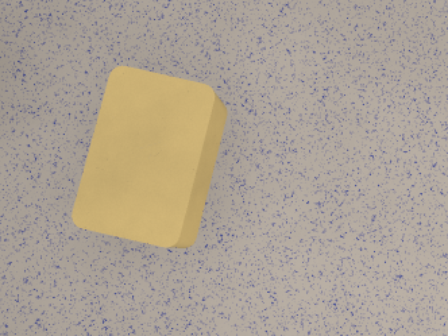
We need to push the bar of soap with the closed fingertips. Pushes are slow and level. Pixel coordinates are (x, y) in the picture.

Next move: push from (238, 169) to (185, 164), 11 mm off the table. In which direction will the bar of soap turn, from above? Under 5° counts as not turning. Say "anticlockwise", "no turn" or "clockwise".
no turn
